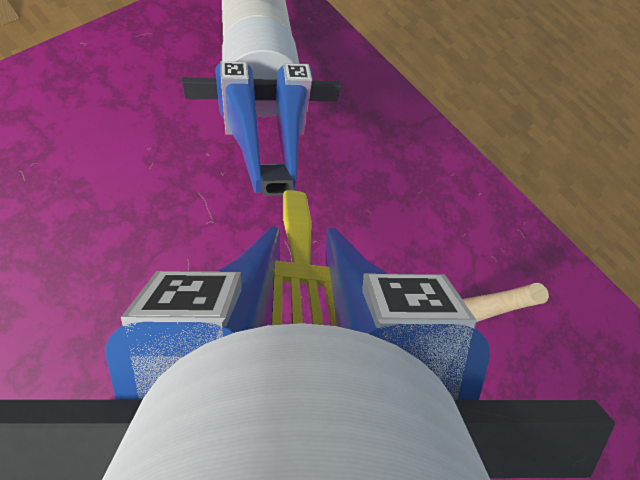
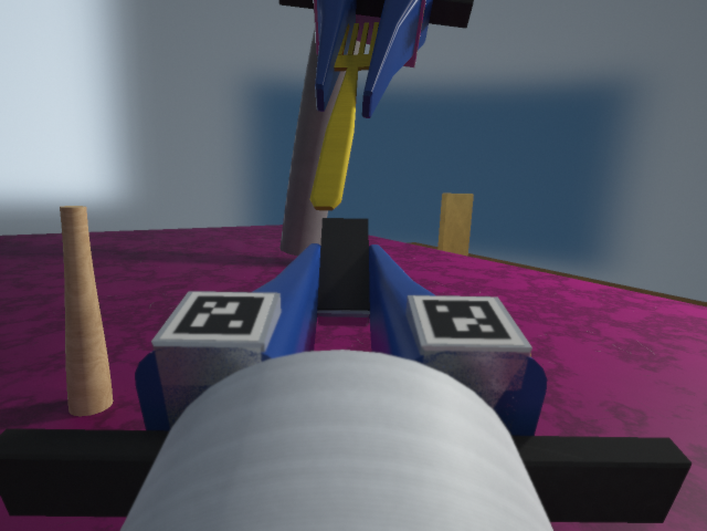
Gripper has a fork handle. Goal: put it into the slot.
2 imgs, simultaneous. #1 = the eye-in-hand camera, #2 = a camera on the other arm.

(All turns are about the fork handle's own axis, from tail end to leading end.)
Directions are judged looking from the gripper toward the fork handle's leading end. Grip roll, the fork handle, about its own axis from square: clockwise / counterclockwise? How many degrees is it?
8° clockwise
